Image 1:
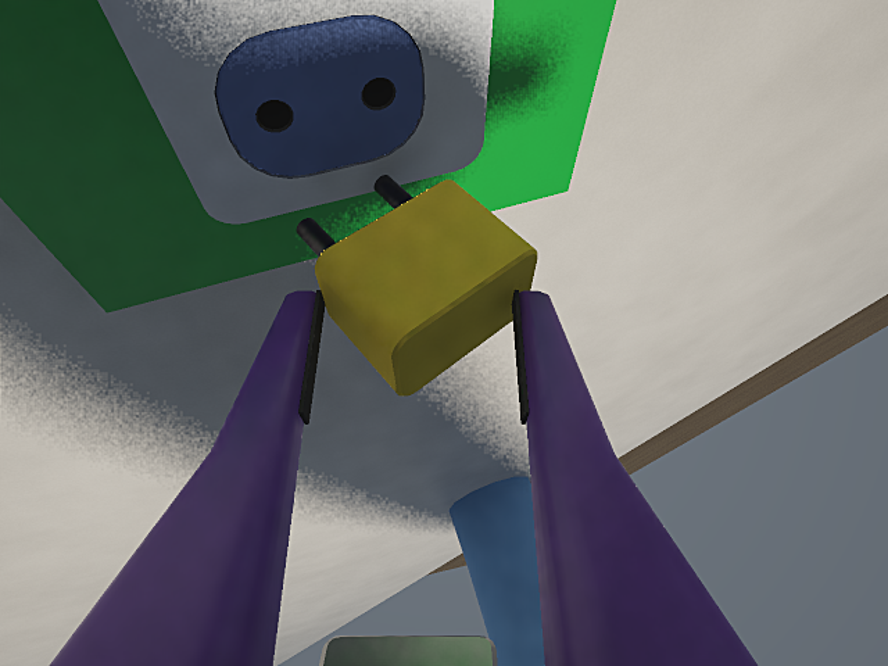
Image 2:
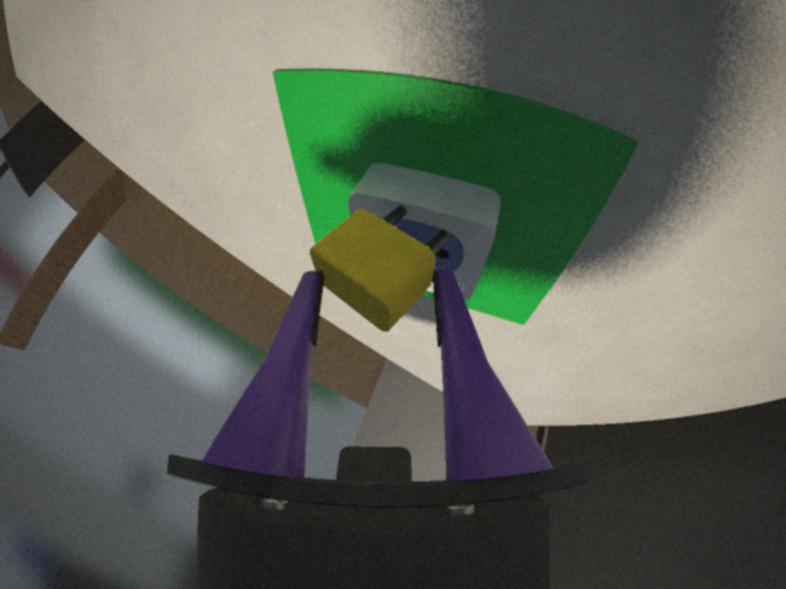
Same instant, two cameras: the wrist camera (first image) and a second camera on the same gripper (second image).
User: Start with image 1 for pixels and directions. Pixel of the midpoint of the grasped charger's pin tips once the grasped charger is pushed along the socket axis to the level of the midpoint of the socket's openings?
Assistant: (339, 190)

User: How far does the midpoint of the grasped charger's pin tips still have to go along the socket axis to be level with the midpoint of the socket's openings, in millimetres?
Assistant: 4 mm

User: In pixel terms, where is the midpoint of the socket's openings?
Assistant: (327, 105)

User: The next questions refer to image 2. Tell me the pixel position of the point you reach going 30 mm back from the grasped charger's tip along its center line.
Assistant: (367, 272)

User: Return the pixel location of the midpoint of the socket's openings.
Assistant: (420, 247)

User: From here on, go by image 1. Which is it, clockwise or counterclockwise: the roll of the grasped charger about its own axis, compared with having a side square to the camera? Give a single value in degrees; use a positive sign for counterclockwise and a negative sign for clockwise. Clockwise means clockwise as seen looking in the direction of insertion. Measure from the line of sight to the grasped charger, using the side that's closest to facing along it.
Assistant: -24.3

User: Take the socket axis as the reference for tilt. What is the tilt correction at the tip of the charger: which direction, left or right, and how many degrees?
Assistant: Right, 20.2°

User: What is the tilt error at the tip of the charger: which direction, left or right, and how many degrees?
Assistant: Left, 20.2°

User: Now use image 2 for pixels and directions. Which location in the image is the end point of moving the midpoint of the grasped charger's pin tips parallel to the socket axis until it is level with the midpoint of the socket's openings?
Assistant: (426, 214)

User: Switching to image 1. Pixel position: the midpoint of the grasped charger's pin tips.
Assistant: (343, 203)

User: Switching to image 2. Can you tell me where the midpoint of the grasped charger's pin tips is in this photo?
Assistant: (423, 221)

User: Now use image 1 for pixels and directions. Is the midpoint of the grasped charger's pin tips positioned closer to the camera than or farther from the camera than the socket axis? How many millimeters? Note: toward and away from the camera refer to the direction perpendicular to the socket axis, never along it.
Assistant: Farther, 20 mm

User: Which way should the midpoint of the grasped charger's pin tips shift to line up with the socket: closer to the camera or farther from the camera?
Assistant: Closer
